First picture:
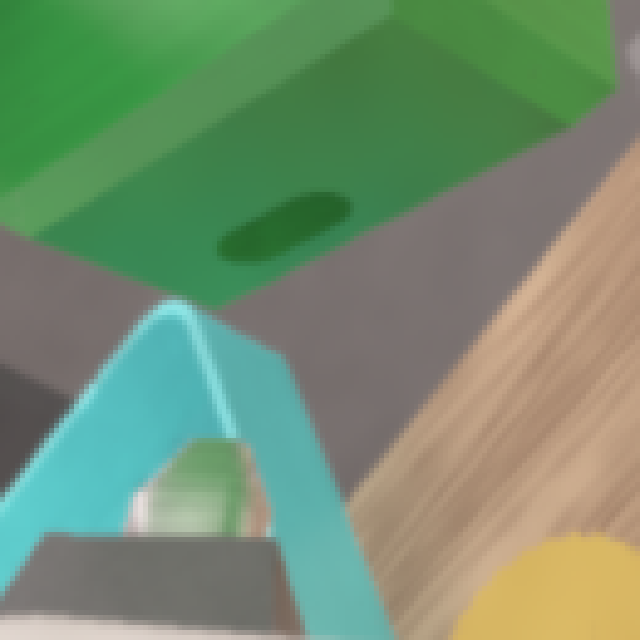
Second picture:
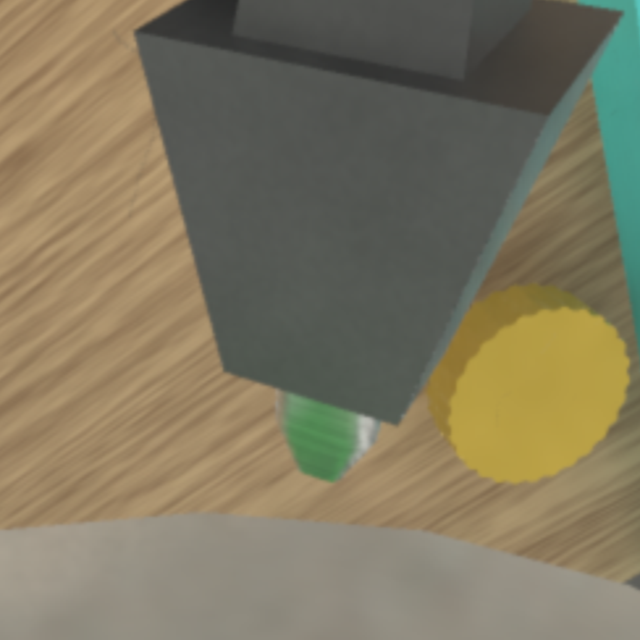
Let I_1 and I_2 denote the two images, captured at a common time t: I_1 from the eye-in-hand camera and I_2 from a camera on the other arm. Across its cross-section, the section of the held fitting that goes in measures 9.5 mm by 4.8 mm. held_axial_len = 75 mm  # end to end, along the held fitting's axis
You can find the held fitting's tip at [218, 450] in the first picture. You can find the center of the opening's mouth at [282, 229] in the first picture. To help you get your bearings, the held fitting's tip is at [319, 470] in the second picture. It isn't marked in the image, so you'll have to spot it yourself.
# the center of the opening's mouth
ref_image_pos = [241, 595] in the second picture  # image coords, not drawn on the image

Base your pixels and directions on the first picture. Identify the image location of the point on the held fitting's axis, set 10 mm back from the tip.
[184, 574]
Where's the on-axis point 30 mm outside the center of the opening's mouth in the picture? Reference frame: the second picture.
[248, 264]
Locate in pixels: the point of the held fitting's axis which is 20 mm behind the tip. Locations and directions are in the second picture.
[350, 261]
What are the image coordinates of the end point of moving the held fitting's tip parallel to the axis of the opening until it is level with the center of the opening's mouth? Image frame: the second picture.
[312, 595]
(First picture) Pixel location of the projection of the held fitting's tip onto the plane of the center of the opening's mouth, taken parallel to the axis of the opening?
[202, 272]
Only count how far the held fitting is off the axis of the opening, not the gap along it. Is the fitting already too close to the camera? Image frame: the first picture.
No
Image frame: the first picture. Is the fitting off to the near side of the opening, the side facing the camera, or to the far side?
far
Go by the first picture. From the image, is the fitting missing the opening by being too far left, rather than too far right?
Yes
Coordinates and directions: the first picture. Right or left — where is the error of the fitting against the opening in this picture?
Left
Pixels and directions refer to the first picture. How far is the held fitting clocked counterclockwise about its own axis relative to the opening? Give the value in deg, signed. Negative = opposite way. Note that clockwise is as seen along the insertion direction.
-27
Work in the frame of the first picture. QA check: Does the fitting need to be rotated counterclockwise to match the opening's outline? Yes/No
Yes
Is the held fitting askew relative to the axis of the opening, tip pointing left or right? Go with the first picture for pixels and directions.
right
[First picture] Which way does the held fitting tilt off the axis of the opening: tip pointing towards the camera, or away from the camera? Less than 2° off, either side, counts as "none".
away
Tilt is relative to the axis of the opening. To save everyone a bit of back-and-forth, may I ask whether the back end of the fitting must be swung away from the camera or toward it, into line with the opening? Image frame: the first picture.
Away
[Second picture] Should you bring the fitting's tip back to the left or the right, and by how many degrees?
The right, 3°
